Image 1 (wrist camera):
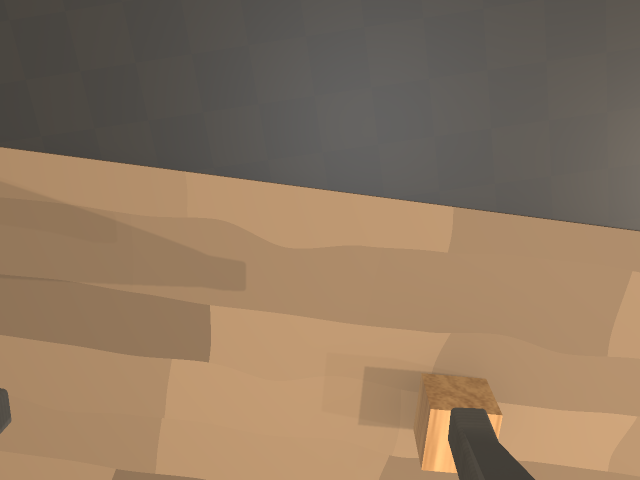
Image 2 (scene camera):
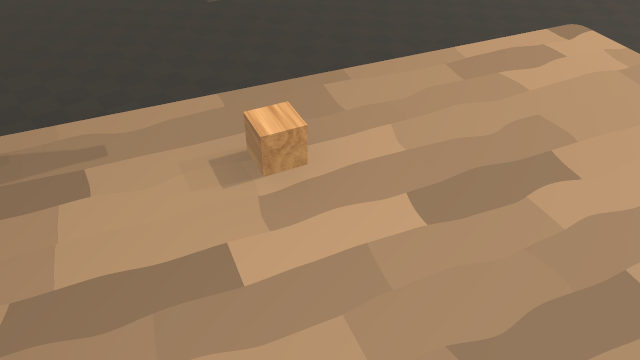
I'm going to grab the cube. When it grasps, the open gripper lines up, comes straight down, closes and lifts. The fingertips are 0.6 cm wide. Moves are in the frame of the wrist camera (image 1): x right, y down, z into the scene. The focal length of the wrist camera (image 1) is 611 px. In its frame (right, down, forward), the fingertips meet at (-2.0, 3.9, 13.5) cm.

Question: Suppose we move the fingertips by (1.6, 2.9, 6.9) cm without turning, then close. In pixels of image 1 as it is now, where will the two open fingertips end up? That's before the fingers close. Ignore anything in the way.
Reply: (163, 437) and (453, 449)

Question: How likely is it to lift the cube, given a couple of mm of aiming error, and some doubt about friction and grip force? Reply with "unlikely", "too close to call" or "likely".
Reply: unlikely
